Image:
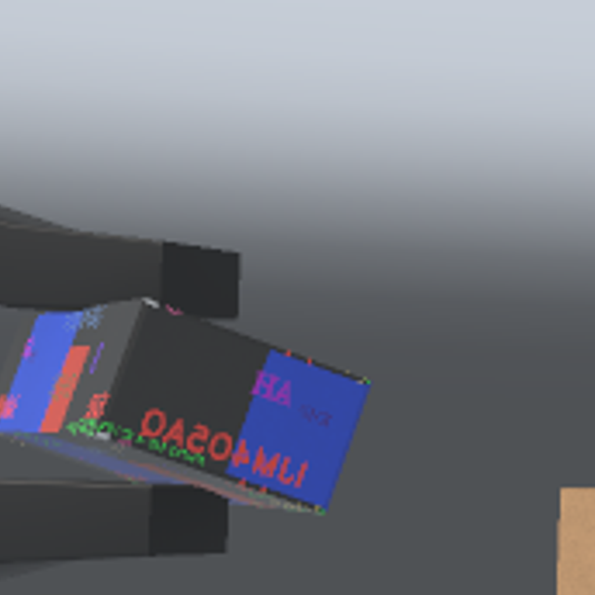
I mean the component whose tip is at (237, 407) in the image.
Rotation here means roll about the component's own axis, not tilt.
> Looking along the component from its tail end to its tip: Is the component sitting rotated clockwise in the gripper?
No
